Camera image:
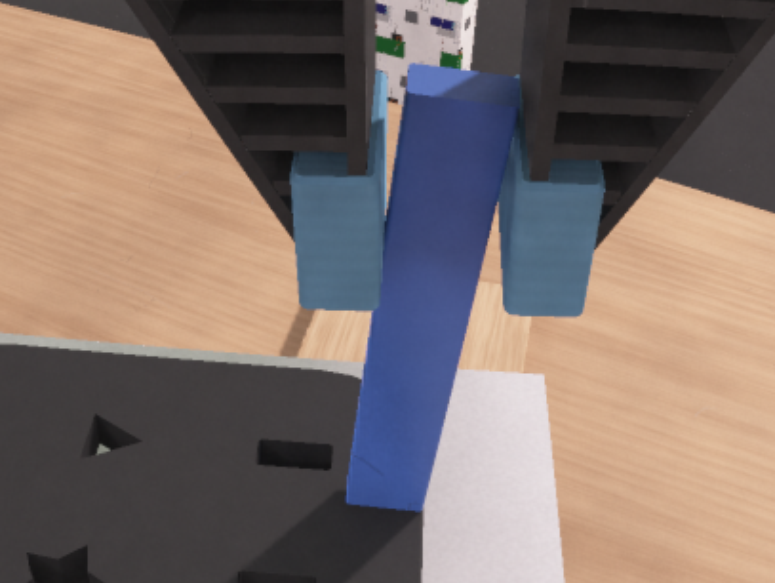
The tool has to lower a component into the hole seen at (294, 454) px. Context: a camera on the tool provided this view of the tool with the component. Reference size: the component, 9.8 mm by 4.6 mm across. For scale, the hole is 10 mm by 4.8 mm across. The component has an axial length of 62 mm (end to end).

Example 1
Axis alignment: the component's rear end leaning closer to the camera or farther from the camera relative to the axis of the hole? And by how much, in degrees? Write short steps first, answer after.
Tip at (385, 492)
50 mm back along its center line: (443, 192)
If it were straight, that would be at (413, 142)
The difference has a component of 42.0 px closer to the camera
At about 5.23 px/mm, that's 42.0 / 5.23 = 8.0 mm
Its rear end leans asin(8.0 / 50) = 9° that way, so its tip points farther from the camera
=> 9° closer
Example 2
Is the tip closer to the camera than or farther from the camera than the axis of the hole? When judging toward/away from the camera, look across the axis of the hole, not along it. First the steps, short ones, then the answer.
Tip at (385, 492), hole at (294, 454)
Gap along the axis ≈ 0.8 mm
Pushed straight in, it lands at (384, 496)
Its miss has a component of 38.5 px closer to the camera
Scale that way ≈ 5.56 px/mm
Offset = 38.5 / 5.56 = 6.9 mm
=> Closer
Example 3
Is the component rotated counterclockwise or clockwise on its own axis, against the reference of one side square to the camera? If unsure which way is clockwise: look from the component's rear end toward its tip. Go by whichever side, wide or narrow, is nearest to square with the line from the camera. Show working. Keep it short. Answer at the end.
Across its tip, its midline runs from (346, 488) to (423, 496)
Square to the camera, that would run from (347, 485) to (423, 500)
So it's rolled about 6° counterclockwise
=> Counterclockwise
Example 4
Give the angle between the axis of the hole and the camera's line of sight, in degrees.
45
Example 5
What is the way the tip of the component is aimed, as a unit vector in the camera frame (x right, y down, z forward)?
[-0.13, 0.71, 0.69]
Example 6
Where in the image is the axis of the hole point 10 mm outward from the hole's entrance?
(294, 398)
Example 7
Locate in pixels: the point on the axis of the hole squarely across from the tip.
(294, 450)
